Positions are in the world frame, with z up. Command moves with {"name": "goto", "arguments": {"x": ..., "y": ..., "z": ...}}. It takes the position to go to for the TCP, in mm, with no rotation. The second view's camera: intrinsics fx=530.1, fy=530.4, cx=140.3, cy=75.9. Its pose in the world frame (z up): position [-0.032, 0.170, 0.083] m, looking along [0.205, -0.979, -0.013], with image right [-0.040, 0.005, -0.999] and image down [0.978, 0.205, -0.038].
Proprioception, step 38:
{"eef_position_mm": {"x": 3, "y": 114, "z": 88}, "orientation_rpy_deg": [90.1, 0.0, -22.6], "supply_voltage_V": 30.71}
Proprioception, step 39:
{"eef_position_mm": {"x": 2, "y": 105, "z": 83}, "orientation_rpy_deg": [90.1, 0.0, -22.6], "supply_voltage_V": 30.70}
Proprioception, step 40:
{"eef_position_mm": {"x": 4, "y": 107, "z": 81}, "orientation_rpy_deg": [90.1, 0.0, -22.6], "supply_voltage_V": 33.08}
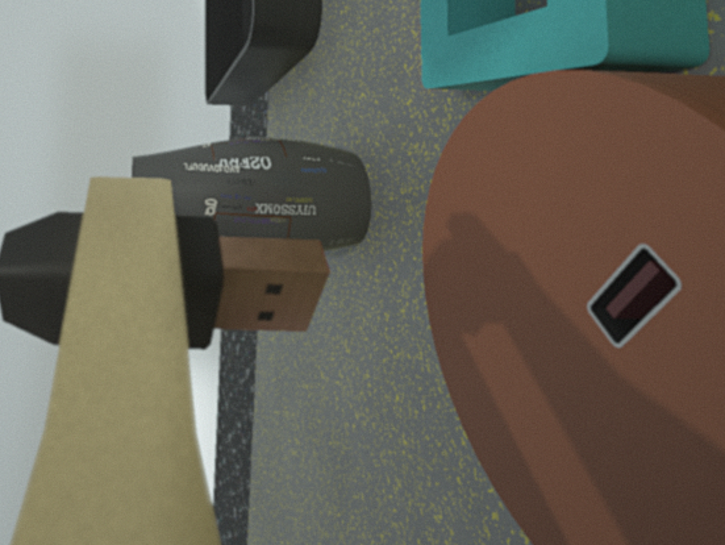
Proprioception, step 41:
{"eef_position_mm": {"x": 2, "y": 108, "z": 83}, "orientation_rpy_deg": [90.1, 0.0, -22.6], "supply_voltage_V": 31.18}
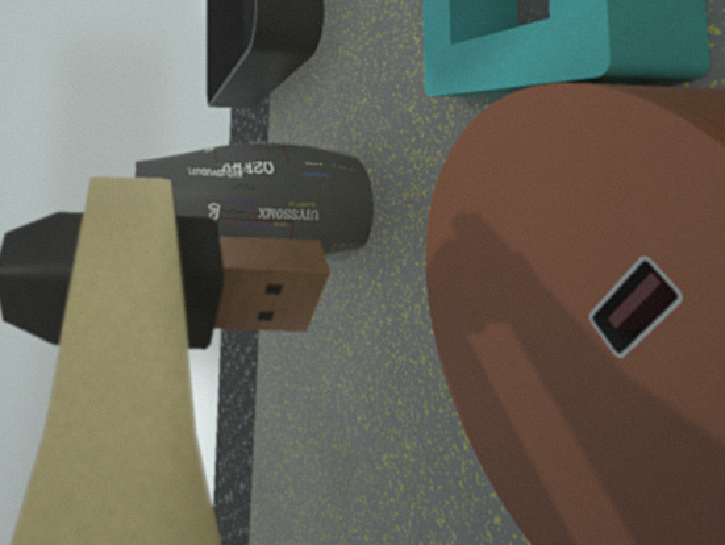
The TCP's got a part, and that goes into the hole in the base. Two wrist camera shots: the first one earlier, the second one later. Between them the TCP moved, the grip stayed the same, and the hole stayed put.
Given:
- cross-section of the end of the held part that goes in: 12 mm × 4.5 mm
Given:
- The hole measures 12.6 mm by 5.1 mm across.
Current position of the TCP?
{"x": 2, "y": 108, "z": 83}

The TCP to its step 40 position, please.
{"name": "goto", "arguments": {"x": 4, "y": 107, "z": 81}}
